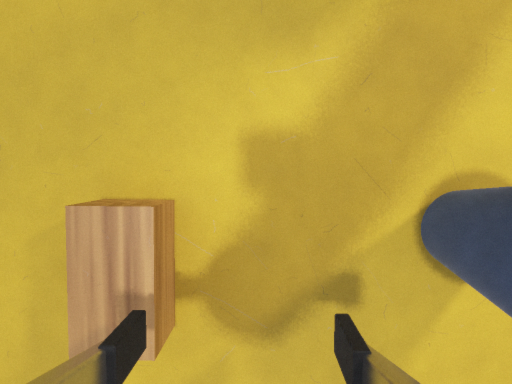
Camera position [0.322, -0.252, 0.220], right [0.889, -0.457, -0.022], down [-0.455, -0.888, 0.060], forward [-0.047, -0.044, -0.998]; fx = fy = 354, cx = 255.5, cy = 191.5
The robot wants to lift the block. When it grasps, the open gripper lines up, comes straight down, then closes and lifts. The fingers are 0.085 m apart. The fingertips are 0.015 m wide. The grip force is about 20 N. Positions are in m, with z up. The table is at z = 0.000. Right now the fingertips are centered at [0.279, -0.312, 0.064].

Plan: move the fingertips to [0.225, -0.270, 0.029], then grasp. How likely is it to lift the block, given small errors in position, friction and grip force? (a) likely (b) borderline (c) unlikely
a

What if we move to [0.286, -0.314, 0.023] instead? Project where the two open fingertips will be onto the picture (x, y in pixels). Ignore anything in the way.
[183, 295] and [333, 298]

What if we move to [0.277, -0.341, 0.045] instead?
[182, 365] and [348, 369]

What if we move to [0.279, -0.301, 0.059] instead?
[139, 304] and [321, 307]
